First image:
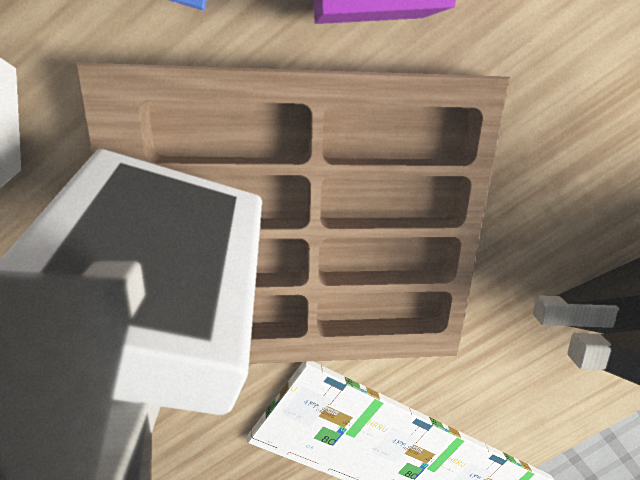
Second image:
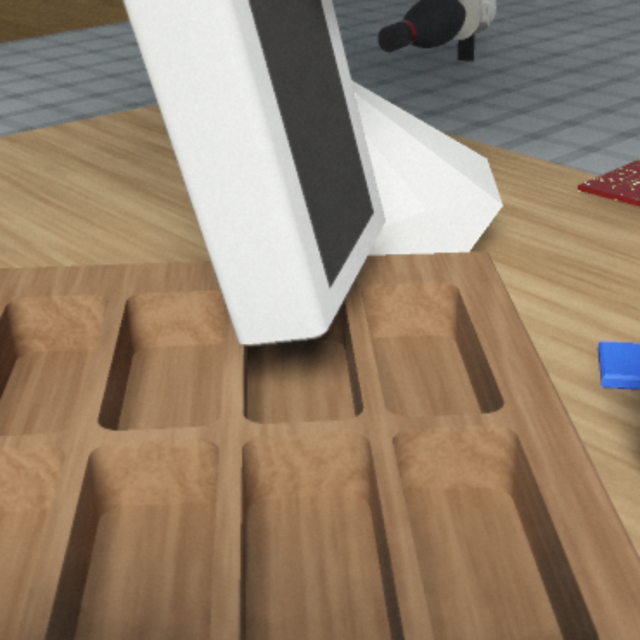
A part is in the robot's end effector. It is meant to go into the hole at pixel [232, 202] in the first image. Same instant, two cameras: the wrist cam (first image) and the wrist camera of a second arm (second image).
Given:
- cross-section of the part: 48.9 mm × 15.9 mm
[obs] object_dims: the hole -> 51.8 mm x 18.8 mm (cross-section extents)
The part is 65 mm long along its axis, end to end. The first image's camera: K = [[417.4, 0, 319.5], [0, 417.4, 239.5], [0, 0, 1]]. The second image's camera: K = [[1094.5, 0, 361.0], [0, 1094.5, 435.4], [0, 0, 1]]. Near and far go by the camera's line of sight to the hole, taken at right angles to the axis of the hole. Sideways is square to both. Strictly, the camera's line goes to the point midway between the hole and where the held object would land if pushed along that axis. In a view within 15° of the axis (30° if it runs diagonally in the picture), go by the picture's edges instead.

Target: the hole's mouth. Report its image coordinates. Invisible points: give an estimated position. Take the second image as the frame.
[298, 346]

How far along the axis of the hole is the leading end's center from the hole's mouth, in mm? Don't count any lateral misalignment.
6 mm

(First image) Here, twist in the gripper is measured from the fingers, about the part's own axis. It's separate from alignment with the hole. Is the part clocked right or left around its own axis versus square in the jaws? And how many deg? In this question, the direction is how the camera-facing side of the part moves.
right, 19 deg

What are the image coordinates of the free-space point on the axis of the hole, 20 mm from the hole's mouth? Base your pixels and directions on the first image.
[225, 223]

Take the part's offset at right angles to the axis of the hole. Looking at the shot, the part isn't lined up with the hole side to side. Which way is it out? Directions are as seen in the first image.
Left

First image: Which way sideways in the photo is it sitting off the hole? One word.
left

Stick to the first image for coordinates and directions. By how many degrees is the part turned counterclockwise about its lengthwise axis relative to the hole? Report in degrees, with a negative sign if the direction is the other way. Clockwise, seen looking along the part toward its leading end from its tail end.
-19

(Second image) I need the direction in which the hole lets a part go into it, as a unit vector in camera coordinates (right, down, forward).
[0.00, 0.86, 0.52]

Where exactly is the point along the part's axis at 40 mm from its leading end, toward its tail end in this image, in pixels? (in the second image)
[255, 58]

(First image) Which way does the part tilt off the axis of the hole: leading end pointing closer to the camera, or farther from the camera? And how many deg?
closer, 12 deg

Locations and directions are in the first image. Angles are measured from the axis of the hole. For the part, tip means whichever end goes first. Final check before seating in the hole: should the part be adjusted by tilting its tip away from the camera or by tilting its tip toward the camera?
It should be adjusted by tilting its tip 12° away from the camera.

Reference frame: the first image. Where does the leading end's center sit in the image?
[179, 194]

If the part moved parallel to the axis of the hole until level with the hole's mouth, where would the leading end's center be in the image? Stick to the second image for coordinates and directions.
[319, 309]

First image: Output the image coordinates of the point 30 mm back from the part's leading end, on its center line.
[154, 254]

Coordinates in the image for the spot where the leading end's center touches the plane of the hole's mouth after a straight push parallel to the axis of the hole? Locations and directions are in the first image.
[182, 189]

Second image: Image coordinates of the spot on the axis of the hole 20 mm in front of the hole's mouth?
[294, 236]

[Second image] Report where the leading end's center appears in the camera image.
[319, 279]
